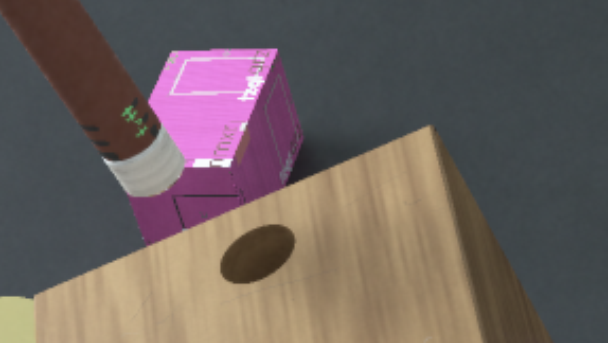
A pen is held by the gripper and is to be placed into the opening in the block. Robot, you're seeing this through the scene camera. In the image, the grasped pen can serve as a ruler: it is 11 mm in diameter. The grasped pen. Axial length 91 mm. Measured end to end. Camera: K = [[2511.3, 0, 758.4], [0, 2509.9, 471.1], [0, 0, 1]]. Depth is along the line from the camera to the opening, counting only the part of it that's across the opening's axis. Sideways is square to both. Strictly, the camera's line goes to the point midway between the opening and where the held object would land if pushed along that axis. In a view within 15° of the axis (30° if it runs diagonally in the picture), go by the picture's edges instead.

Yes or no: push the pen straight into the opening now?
No. Shift the pen 7 mm to the right and 9 mm nearer to the camera. Then guide it straight in.
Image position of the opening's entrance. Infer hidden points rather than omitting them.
(257, 254)
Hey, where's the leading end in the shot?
(157, 177)
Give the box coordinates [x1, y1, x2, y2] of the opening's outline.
[219, 224, 295, 284]
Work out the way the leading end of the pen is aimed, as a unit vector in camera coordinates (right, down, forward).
[0.32, 0.62, 0.72]
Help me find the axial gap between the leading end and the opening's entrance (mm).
17 mm
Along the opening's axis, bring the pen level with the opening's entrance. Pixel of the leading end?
(206, 250)
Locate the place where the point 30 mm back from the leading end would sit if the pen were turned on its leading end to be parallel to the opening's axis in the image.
(64, 38)
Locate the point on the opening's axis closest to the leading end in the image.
(209, 180)
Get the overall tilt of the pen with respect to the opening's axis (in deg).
1°
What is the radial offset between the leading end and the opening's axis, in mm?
11 mm
